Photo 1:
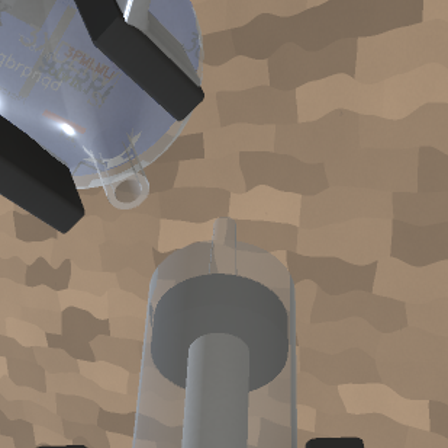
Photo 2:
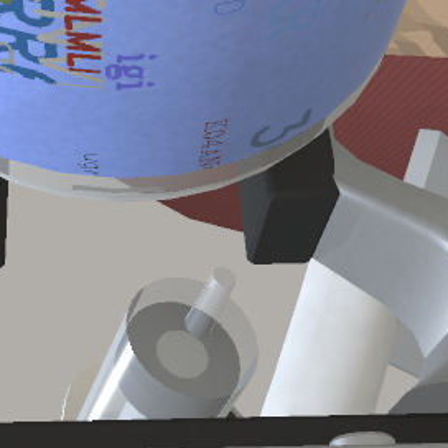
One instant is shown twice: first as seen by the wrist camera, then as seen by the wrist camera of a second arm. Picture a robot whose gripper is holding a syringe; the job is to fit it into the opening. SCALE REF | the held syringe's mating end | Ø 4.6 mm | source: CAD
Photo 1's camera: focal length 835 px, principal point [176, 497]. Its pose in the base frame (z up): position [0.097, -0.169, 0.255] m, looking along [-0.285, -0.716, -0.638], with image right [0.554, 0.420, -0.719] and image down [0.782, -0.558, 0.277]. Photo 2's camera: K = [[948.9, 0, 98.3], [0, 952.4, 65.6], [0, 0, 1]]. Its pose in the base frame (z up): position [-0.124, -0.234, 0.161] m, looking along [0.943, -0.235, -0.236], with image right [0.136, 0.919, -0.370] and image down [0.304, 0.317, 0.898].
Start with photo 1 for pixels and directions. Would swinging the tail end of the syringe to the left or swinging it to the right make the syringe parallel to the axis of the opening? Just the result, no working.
right
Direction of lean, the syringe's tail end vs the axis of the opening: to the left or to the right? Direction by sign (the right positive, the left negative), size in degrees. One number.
-19
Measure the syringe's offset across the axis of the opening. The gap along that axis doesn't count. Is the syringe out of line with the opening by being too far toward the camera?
Yes
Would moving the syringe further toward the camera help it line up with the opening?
No
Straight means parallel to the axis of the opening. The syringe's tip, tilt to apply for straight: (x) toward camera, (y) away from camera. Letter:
x
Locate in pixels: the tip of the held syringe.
[225, 225]
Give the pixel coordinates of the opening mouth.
[128, 191]
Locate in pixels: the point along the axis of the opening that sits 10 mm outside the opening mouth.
[141, 225]
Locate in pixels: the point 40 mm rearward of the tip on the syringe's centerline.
[215, 420]
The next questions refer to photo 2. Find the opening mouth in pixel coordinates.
[117, 149]
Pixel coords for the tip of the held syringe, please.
[224, 277]
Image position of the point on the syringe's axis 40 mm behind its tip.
[151, 409]
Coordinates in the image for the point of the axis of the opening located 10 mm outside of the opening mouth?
[116, 185]
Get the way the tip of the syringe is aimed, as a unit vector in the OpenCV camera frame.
[0.25, -0.74, -0.63]
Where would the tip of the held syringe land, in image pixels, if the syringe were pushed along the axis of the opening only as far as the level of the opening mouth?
[248, 181]
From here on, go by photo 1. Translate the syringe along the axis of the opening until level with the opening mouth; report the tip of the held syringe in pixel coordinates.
[174, 115]
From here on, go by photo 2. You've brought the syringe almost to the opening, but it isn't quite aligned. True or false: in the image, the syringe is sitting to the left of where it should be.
False
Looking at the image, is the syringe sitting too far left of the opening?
No
